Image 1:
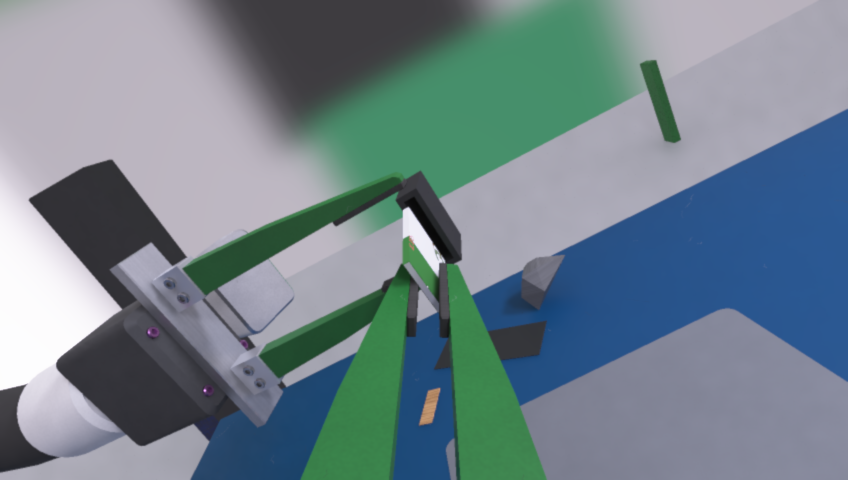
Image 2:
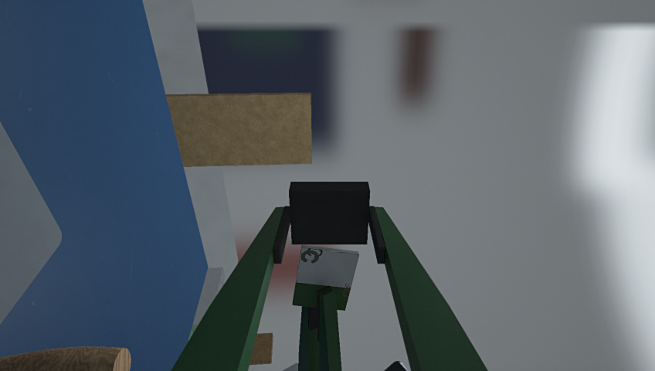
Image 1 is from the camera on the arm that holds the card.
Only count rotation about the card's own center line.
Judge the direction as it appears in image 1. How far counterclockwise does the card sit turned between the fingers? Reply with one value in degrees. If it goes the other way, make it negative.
31

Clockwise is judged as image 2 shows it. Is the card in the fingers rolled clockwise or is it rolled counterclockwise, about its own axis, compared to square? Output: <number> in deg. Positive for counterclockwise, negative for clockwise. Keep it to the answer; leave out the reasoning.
-31

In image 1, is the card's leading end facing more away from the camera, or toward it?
Away

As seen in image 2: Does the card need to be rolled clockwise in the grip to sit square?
No

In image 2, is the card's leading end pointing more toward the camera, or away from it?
Toward
